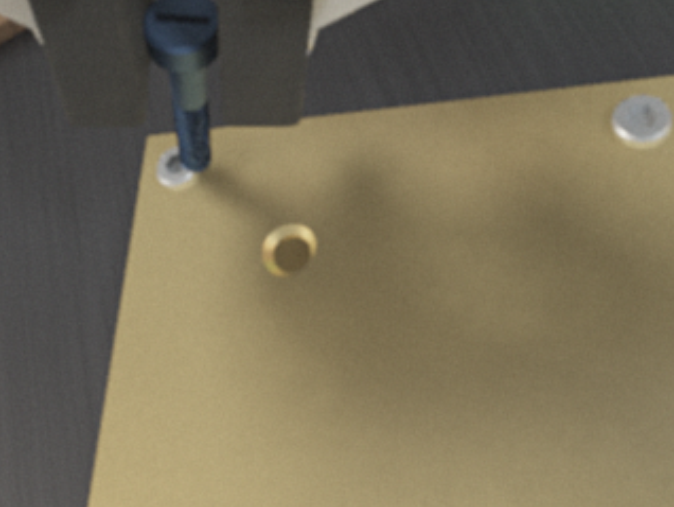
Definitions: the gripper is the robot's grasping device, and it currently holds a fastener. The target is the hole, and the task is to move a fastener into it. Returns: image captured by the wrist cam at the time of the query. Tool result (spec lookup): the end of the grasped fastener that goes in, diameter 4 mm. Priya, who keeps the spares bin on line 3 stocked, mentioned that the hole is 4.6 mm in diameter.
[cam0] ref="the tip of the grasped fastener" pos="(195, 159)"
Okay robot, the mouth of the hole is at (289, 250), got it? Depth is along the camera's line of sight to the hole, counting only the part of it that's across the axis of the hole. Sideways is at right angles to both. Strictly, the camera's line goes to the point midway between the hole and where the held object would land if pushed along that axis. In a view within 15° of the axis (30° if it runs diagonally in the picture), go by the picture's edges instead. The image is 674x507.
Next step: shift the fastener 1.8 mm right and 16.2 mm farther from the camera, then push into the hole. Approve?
No. That move goes the wrong way. Swing the fastener's rear end 16° left and 12° farther from the camera, pivoting on its tip. Shift the fastener 1.8 mm right and 16.2 mm closer to the camera. Then guide it straight in.
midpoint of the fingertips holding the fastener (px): (187, 58)
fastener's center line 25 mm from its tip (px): (183, 30)
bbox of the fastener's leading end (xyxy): [179, 144, 212, 173]
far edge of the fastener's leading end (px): (187, 147)
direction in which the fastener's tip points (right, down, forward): [0.00, 0.51, 0.86]
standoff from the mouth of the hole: 2.7 mm
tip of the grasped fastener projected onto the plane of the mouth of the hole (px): (204, 169)
